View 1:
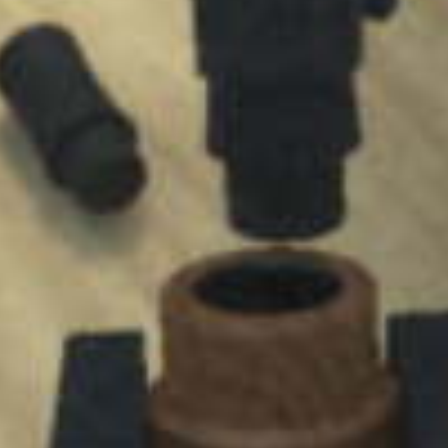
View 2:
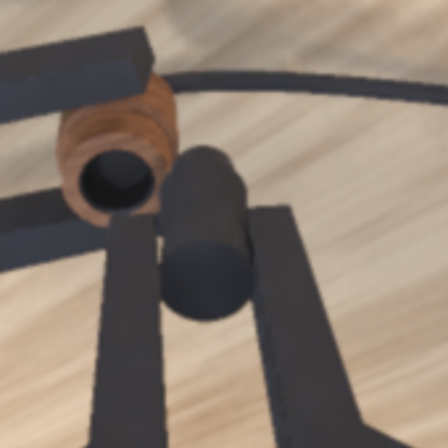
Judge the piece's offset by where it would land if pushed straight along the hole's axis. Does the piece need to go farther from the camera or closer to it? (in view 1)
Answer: Closer to the camera, by 13.5 mm.

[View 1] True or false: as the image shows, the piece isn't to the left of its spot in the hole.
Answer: True
